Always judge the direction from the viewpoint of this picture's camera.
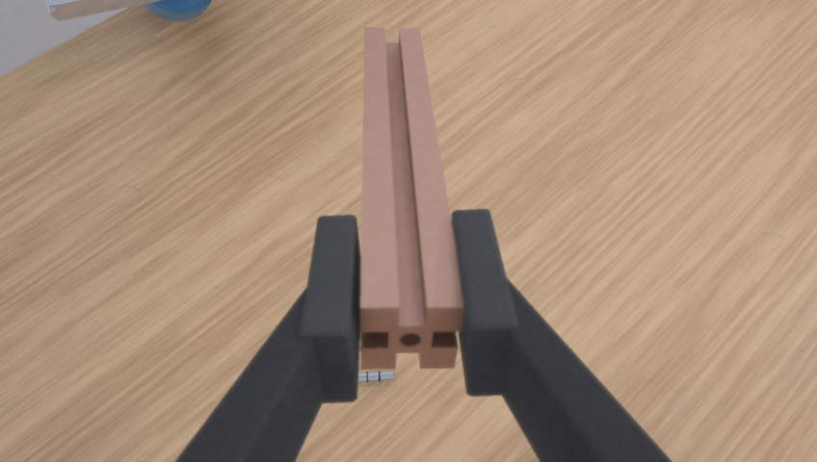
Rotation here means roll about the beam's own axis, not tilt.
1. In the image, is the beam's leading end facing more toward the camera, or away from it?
Away
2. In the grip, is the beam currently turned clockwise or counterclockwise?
Clockwise
